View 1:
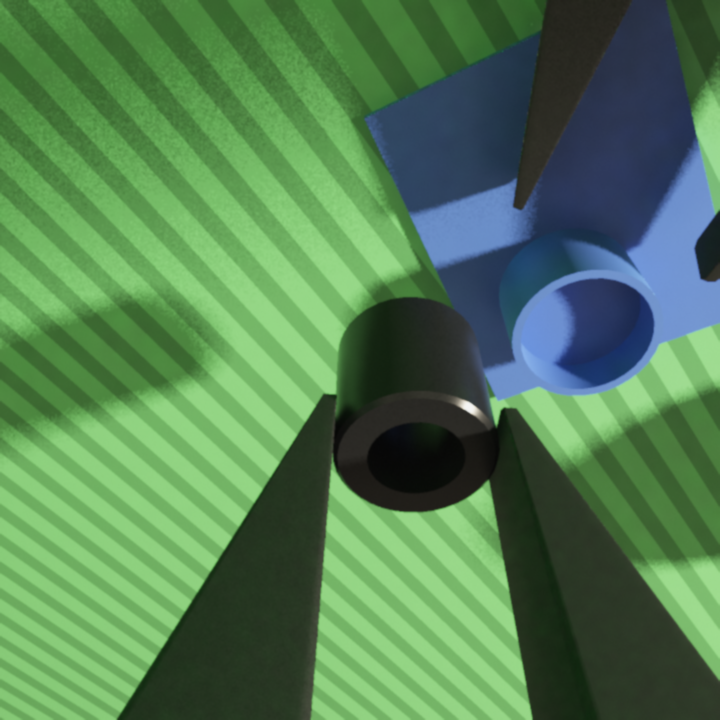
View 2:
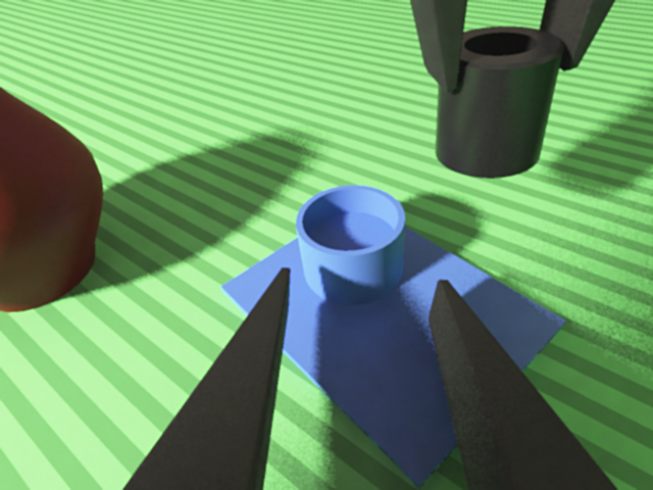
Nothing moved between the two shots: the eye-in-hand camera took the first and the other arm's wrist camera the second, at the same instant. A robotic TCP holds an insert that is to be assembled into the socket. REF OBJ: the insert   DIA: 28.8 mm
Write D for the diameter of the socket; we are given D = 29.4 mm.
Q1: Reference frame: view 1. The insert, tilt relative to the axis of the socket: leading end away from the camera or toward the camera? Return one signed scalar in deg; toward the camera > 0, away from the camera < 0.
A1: 3
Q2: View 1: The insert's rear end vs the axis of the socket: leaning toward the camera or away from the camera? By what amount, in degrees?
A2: Away, 3°
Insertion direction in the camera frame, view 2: [0.09, 0.72, 0.68]
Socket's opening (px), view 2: (349, 217)
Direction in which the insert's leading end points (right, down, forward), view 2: [0.12, 0.75, 0.65]
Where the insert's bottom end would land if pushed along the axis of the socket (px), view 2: (478, 193)
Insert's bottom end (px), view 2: (486, 150)
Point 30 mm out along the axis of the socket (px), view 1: (624, 419)
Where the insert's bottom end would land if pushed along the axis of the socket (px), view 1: (405, 318)
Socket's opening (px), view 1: (587, 336)
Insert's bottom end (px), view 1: (407, 356)
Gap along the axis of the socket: 15.4 mm
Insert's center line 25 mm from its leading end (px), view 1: (414, 440)
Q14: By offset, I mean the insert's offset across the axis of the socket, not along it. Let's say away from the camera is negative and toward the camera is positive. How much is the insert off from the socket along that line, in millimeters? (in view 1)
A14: +16.6 mm
